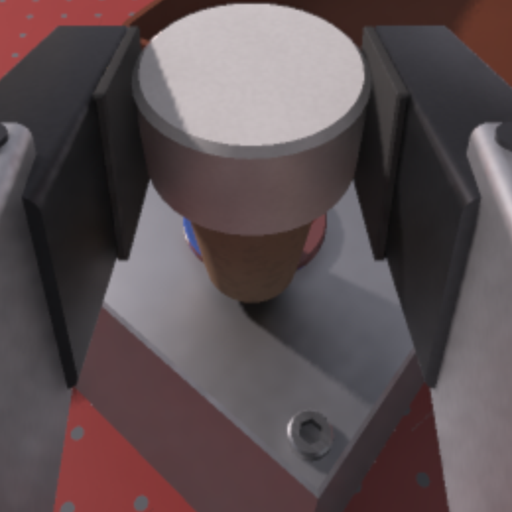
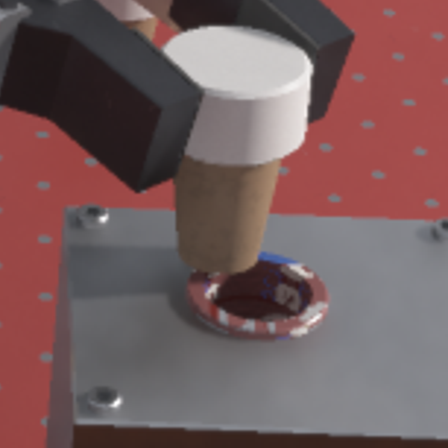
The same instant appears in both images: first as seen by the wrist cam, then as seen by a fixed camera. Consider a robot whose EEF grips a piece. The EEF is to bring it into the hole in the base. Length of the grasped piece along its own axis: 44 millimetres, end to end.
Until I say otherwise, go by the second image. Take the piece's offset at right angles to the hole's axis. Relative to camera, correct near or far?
Near
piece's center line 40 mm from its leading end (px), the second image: (233, 76)
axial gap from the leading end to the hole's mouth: 1.5 mm
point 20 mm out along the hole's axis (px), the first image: (258, 136)
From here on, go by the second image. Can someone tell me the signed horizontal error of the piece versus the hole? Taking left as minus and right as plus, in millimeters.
-8.7 mm
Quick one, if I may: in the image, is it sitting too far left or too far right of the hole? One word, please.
left
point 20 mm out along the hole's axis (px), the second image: (268, 204)
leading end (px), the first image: (251, 261)
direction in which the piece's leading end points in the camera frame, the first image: [0.00, 0.71, 0.71]
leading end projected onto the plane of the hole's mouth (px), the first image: (251, 266)
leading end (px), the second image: (217, 253)
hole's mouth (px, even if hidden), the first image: (255, 212)
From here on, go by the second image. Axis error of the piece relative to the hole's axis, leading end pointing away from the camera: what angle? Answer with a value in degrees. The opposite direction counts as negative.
-3
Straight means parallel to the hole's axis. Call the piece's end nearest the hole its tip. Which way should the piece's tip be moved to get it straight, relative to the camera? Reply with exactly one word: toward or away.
away
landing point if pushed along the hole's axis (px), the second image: (216, 259)
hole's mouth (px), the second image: (257, 289)
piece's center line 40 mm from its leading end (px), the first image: (251, 88)
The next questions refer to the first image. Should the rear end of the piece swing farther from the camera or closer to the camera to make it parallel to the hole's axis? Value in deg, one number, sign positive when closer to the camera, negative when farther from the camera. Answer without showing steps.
-3
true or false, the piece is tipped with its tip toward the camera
false
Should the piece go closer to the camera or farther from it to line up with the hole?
Farther
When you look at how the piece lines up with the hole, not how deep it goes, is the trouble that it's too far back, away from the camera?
No
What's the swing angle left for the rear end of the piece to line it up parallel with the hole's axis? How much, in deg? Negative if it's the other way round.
-1
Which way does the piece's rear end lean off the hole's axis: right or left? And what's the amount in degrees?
left, 1°
